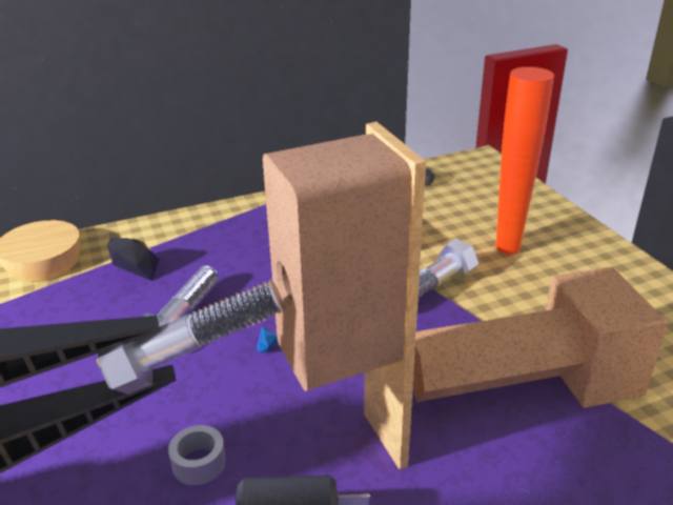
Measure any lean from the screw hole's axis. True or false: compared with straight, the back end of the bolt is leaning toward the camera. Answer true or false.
false
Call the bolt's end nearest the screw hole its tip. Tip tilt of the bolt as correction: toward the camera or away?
As correction, the tip should be tilted 22° away from the camera.
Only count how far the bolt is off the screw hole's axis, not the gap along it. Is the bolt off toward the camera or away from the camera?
toward the camera
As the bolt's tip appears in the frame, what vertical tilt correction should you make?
Tip tilted down
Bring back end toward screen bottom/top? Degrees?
Toward screen top, 8°
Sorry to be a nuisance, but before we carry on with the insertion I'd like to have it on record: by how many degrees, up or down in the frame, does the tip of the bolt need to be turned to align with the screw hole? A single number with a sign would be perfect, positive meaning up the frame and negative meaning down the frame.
-8°
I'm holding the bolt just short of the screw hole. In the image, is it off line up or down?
down
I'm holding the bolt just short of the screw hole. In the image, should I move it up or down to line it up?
up
